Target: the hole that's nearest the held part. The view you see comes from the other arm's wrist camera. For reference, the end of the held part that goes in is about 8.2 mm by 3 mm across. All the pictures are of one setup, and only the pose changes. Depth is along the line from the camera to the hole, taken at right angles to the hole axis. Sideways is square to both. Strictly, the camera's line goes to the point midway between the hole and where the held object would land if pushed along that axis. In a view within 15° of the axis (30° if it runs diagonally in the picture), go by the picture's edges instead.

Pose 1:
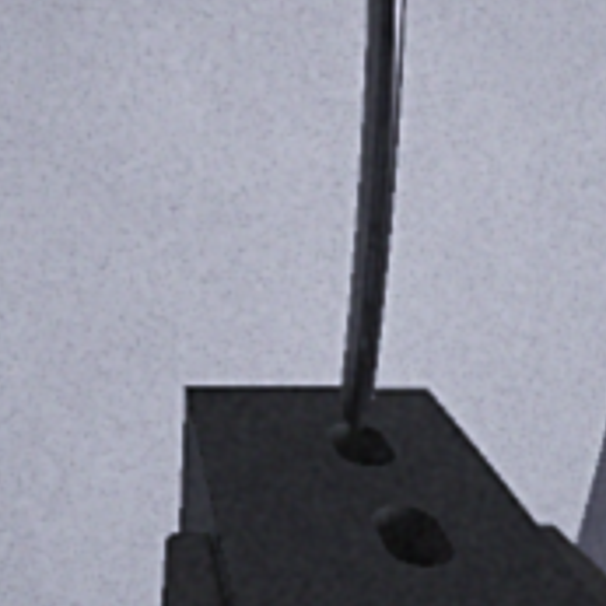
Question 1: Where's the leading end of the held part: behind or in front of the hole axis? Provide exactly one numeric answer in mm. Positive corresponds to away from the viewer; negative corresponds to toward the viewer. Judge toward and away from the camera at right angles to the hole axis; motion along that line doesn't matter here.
0
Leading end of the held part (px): [353, 422]
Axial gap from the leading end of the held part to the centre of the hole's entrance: 3 mm

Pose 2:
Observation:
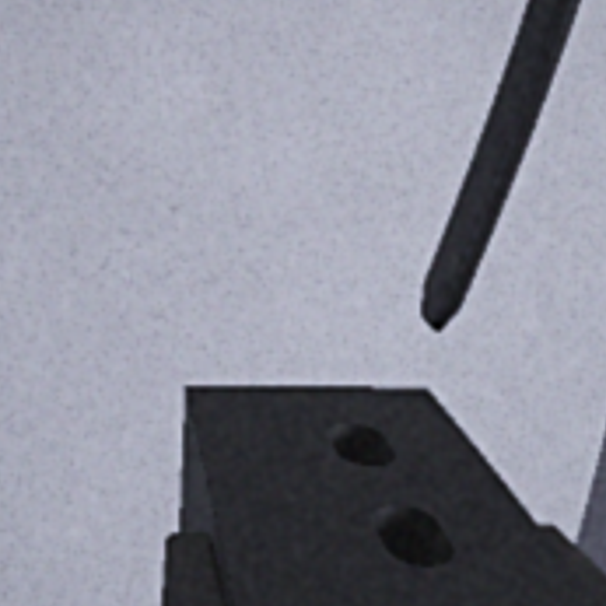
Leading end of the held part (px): [430, 322]
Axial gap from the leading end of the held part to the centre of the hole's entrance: 17 mm

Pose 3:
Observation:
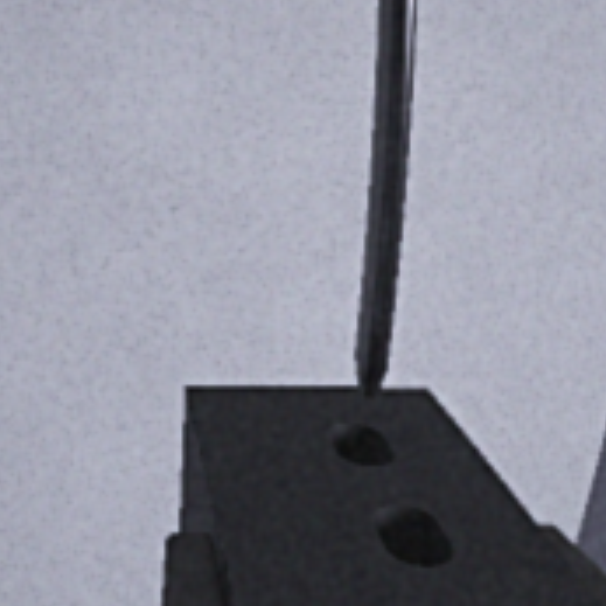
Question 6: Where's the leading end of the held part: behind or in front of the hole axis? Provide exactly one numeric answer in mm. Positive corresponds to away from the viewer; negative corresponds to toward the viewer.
0
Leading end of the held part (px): [367, 391]
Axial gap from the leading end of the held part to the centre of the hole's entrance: 8 mm

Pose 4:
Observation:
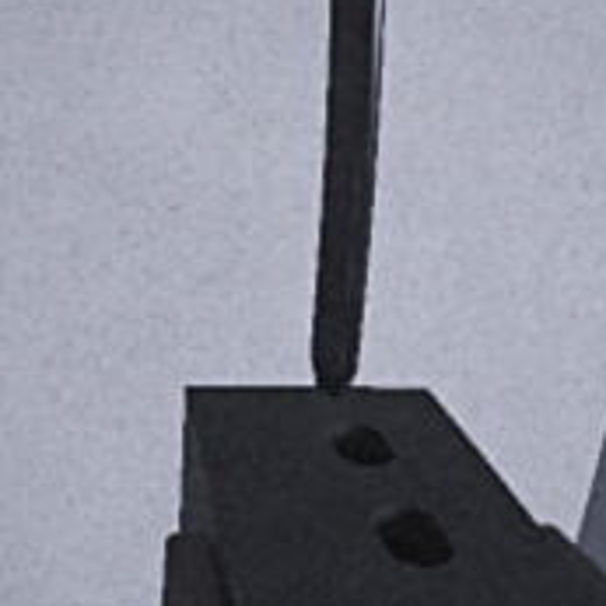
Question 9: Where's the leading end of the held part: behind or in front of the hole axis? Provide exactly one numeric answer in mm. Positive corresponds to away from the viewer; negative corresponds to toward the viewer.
-4
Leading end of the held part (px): [330, 392]
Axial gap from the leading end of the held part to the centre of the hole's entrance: 8 mm

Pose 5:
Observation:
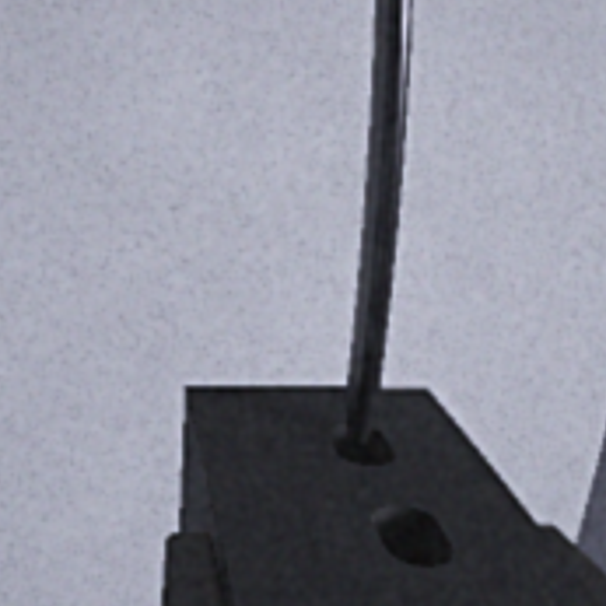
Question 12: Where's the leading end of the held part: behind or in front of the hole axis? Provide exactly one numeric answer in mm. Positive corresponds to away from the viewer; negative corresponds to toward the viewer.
2
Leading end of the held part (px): [357, 435]
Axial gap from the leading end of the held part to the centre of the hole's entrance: 0 mm

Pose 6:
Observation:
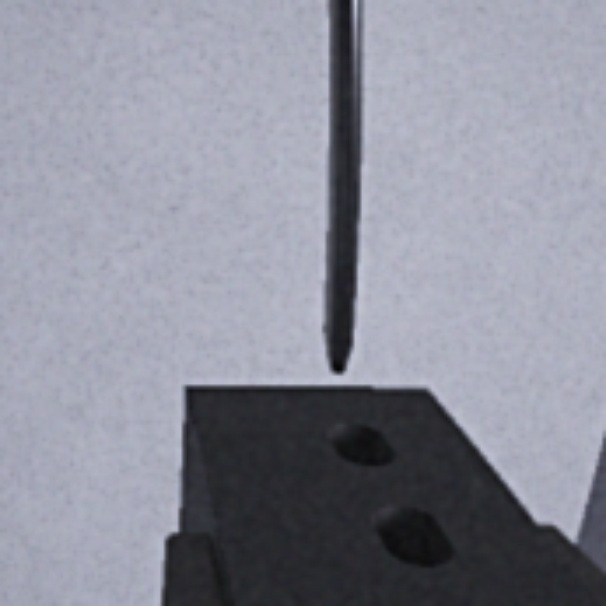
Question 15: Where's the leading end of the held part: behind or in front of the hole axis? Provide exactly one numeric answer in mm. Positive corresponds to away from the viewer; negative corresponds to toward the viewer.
-1
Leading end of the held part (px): [336, 367]
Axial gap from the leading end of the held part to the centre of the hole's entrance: 11 mm

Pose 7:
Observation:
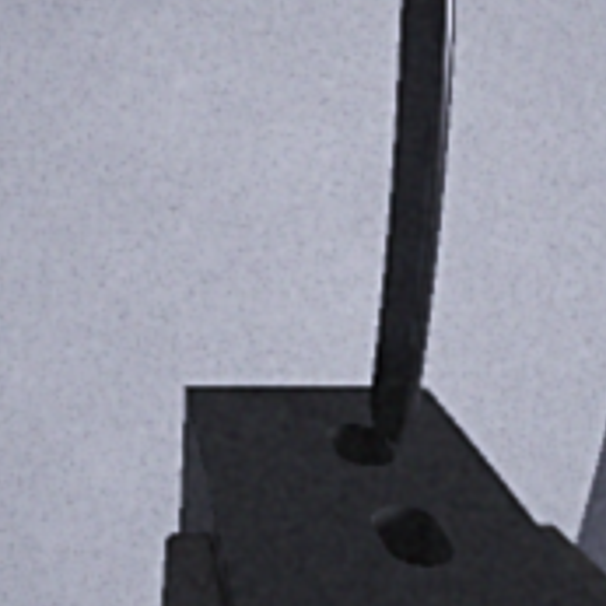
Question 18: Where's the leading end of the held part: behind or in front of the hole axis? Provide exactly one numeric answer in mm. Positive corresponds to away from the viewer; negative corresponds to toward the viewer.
3
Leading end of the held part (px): [388, 436]
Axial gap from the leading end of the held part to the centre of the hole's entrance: 0 mm

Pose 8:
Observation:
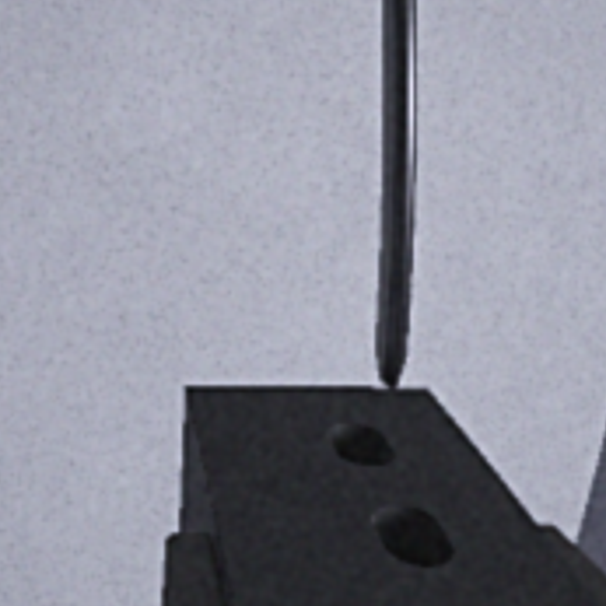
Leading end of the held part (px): [388, 382]
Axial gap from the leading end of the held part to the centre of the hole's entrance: 9 mm
